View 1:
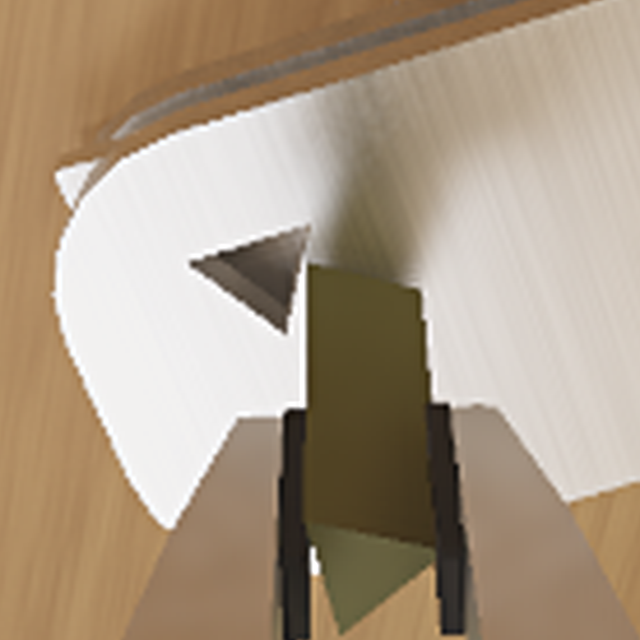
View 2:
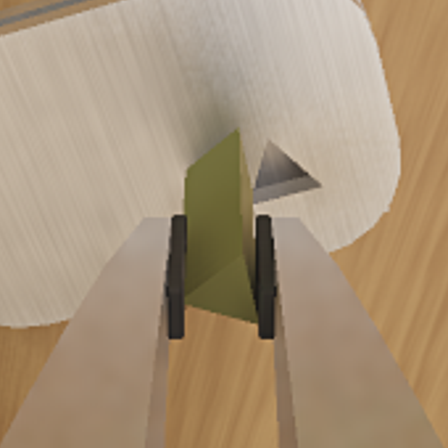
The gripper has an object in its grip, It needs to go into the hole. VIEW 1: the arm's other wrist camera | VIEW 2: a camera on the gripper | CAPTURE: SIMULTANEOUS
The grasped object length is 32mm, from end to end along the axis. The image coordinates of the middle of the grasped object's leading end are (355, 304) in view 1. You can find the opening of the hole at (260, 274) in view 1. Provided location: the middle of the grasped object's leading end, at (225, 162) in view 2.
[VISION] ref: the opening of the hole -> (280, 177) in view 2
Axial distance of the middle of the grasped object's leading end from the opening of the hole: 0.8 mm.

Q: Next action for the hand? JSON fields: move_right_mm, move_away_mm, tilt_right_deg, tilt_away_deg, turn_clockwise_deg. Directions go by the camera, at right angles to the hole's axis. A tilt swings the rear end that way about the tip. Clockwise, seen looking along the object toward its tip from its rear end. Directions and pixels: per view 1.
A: {"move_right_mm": -7.7, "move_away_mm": -2.3, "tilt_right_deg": 0, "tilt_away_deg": 0, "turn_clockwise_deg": -35}
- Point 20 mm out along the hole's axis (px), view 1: (252, 424)
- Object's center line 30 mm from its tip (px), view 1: (363, 552)
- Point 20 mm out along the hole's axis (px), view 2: (287, 254)
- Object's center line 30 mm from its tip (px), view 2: (226, 285)
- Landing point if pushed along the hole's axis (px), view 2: (225, 159)
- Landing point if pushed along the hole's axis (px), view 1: (355, 299)
